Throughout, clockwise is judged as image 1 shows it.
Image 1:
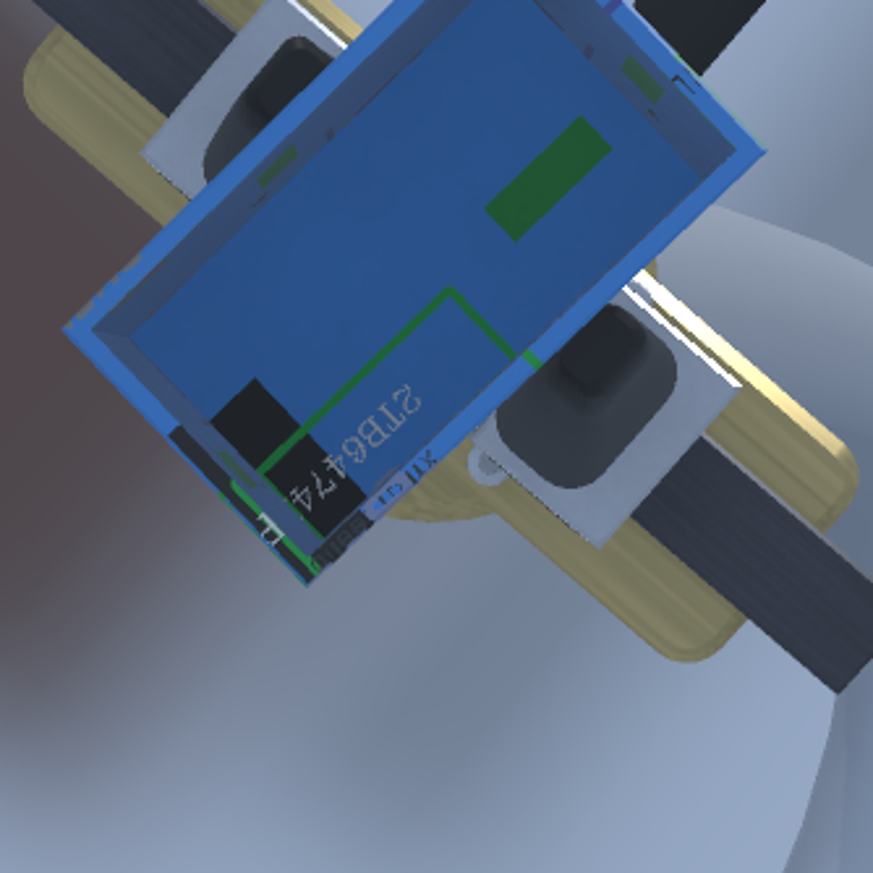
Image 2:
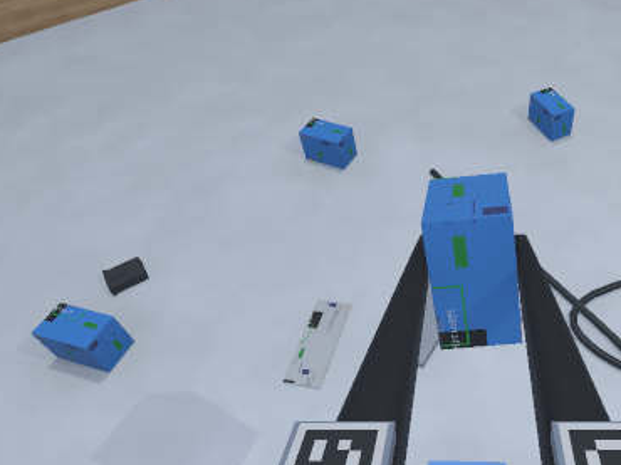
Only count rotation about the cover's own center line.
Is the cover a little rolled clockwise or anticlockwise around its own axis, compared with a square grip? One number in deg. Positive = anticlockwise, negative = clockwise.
-6
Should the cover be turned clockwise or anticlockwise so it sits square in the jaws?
Anticlockwise
